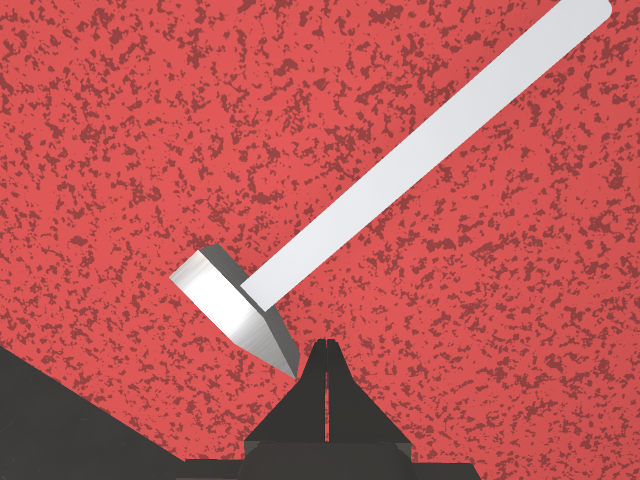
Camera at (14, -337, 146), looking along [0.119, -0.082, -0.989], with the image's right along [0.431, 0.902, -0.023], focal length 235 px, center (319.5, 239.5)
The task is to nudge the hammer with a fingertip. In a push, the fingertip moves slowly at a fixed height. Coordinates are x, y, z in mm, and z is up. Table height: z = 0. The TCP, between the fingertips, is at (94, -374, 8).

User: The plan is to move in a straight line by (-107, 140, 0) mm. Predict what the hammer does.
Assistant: It slides, and turns counterclockwise by about 10° (seen from above).

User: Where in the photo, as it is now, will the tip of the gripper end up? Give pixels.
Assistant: (478, 74)

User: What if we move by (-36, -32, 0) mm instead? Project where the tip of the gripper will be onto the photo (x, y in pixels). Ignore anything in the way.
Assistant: (255, 317)

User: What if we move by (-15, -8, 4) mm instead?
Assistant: (304, 333)
